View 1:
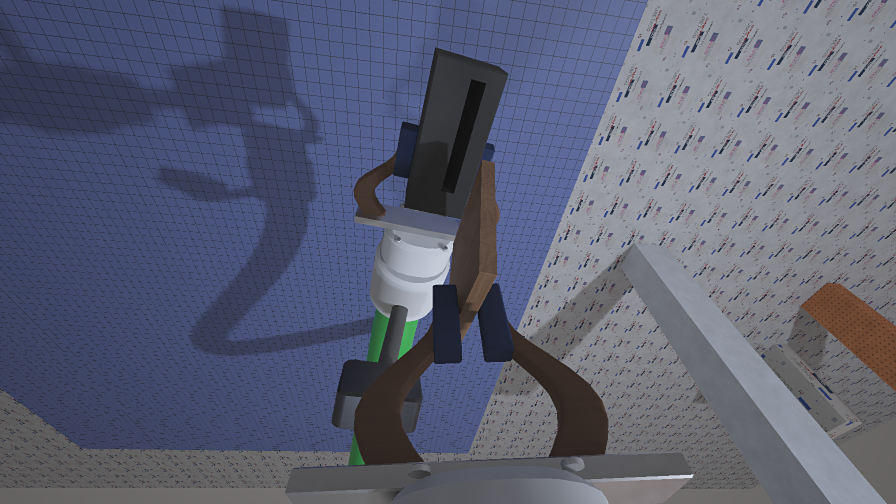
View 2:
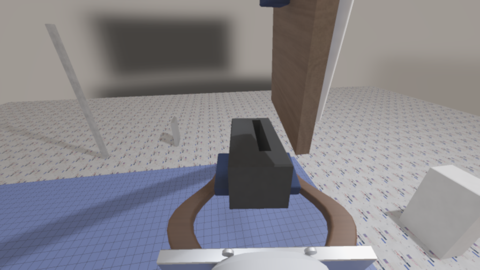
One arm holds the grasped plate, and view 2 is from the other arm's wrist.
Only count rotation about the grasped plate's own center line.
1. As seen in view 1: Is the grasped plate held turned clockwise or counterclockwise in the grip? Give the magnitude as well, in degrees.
clockwise, 12°
